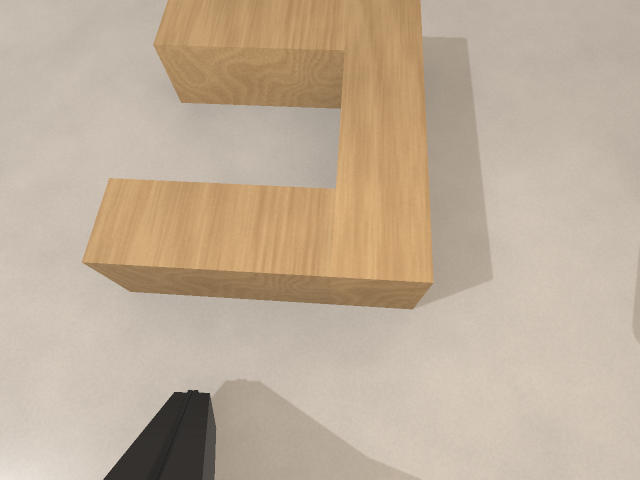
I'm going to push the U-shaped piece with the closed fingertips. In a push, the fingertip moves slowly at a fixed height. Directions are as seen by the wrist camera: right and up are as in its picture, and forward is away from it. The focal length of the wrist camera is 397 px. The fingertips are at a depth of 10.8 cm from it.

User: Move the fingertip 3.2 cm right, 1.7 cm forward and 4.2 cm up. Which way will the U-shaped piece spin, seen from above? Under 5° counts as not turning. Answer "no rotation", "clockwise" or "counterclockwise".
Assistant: counterclockwise
